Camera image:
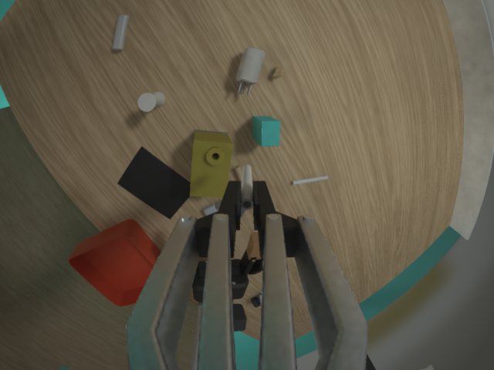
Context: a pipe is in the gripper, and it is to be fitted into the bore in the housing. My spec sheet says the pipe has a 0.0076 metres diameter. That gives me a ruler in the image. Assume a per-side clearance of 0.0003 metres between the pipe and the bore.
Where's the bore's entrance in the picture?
[215, 156]
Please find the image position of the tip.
[246, 168]
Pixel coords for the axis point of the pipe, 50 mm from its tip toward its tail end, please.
[246, 192]
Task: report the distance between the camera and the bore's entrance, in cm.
23.5 cm
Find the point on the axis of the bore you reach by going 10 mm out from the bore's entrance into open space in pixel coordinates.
[216, 159]
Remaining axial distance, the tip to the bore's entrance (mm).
Can't tell exactly from this far: about 45 to 69 mm. A closer look would settle it.
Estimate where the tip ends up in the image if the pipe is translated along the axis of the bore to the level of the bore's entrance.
[236, 150]
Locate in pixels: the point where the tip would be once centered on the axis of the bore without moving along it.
[220, 176]
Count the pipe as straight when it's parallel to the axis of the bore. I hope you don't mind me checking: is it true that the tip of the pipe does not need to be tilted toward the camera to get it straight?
No
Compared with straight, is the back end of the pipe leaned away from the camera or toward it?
Toward the camera
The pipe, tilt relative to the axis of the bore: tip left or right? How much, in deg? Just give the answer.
right, 10°
